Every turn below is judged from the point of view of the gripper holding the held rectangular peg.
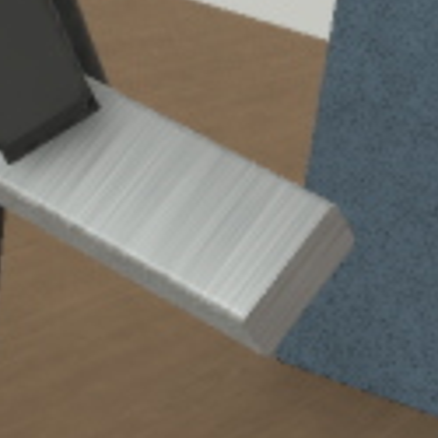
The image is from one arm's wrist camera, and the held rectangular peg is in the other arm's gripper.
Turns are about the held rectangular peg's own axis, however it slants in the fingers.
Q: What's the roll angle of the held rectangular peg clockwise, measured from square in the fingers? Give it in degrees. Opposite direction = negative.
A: -1
